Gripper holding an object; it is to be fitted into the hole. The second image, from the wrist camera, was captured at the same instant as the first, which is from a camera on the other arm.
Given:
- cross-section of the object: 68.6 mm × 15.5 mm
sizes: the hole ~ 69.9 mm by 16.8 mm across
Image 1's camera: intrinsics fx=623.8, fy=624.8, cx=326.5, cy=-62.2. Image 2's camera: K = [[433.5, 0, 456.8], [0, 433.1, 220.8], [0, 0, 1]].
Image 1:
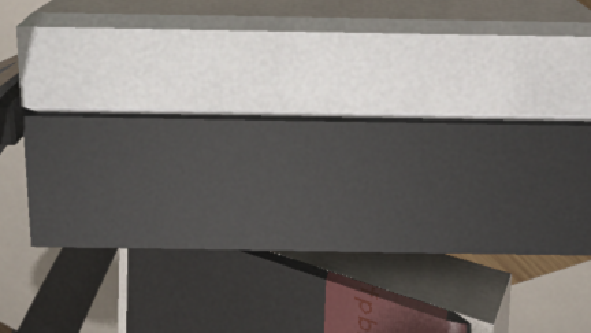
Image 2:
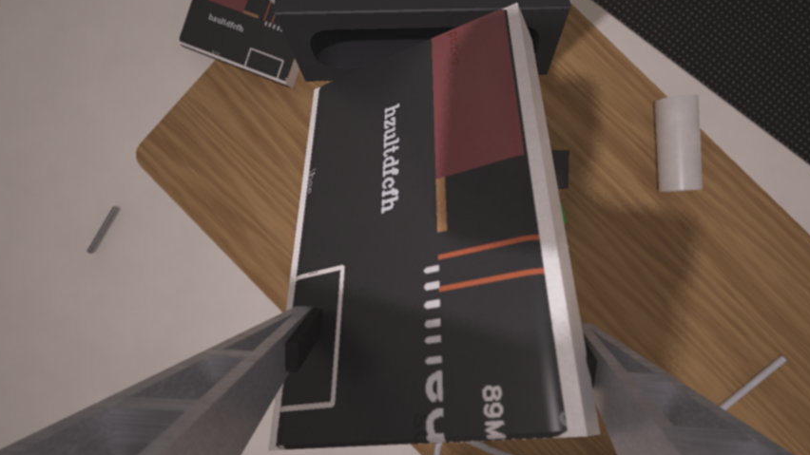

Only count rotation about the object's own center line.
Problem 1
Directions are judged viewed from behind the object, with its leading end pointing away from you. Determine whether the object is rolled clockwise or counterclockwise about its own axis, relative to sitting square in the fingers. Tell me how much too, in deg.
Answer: counterclockwise, 28 deg
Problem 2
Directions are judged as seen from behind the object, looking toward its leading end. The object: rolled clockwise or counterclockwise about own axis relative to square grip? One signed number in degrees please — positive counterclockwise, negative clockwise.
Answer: +28
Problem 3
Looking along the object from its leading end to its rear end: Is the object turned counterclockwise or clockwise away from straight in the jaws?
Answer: clockwise
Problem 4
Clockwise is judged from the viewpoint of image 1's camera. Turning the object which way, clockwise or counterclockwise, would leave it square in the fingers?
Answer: counterclockwise
